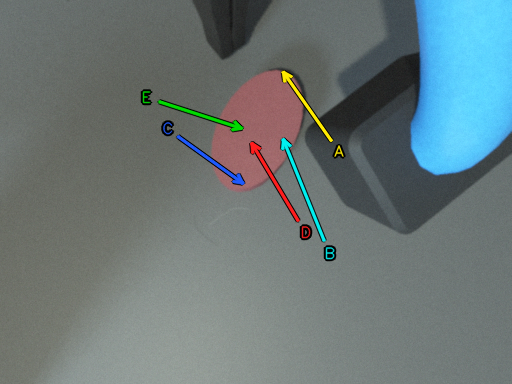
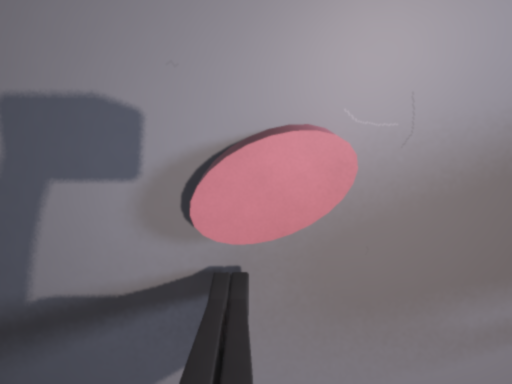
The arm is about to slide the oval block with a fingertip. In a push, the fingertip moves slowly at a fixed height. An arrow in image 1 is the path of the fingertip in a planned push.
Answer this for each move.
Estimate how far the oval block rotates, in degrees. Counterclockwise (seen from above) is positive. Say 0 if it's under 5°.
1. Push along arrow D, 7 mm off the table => -14
